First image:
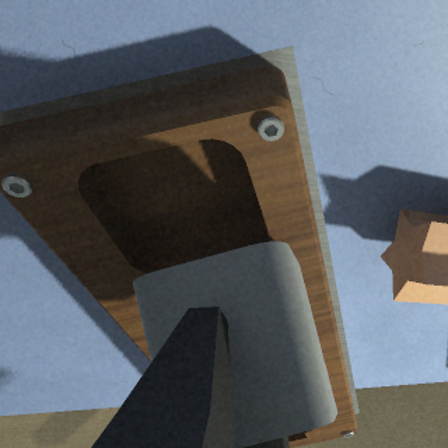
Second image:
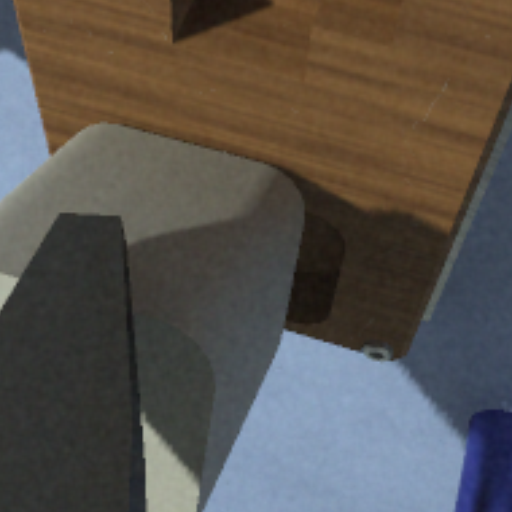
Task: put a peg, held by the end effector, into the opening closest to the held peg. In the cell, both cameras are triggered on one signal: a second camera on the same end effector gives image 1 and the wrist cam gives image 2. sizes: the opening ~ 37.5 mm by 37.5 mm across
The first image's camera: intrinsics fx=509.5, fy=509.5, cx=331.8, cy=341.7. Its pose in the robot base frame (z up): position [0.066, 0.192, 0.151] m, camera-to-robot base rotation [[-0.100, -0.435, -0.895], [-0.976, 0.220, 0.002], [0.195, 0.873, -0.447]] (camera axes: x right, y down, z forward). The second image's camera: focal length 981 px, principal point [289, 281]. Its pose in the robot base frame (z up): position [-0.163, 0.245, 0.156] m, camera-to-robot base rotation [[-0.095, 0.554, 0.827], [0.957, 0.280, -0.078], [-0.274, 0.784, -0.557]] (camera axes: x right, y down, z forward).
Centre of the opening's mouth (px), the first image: [182, 215]
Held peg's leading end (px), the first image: [224, 274]
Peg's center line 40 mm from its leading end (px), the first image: [262, 428]
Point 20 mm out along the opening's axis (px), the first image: [185, 278]
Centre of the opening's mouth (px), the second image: [230, 252]
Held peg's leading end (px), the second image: [176, 252]
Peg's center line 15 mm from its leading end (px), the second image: [140, 302]
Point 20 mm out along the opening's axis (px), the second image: [192, 354]
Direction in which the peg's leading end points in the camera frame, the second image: [0.25, -0.50, 0.83]
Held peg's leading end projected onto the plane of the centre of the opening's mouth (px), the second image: [197, 201]
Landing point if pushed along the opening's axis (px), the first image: [221, 245]

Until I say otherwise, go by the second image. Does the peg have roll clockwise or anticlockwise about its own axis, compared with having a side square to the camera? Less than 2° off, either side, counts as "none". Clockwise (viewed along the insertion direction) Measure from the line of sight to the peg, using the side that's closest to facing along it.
Anticlockwise

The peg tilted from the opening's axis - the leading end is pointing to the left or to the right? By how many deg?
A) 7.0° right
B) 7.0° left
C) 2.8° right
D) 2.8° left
A

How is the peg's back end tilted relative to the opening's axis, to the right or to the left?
Left

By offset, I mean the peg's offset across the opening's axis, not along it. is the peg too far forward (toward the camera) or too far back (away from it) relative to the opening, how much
too far forward, 11 mm

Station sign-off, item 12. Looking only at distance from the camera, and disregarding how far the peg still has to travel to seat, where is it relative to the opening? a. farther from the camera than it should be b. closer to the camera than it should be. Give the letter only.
b

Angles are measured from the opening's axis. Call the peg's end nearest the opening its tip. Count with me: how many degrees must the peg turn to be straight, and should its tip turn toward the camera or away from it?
27.0 degrees, toward the camera.

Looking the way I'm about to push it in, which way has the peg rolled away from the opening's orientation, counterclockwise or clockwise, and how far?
Counterclockwise, 2.4°.

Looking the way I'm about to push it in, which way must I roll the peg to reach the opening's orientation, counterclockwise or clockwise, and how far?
Clockwise, 2.4°.

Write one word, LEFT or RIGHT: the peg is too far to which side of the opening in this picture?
LEFT

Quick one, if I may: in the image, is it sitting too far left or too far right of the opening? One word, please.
left

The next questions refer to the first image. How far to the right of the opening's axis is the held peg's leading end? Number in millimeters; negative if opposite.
9

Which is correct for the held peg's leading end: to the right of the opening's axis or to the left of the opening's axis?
Right
